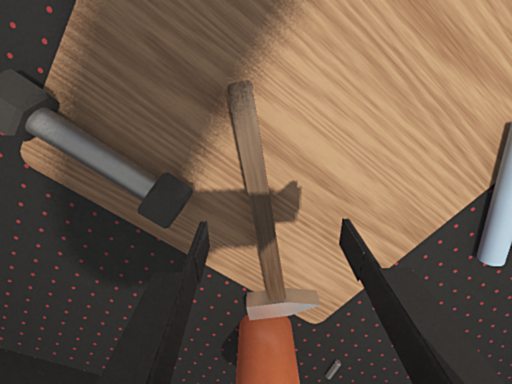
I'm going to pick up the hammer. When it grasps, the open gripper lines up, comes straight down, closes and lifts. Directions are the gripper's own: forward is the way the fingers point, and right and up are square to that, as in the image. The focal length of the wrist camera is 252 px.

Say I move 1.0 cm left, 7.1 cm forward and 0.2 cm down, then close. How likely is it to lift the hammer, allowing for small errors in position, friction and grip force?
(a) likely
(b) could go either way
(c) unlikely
c

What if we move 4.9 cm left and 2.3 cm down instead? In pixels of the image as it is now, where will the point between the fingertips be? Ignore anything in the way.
[199, 262]

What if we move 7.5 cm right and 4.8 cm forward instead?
[364, 196]

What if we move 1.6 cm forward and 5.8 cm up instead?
[273, 134]

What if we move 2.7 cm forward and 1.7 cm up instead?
[271, 189]

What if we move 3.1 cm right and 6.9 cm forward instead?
[304, 187]

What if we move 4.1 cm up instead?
[275, 170]

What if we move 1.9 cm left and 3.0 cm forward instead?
[246, 209]

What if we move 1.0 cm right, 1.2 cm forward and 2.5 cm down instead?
[287, 252]
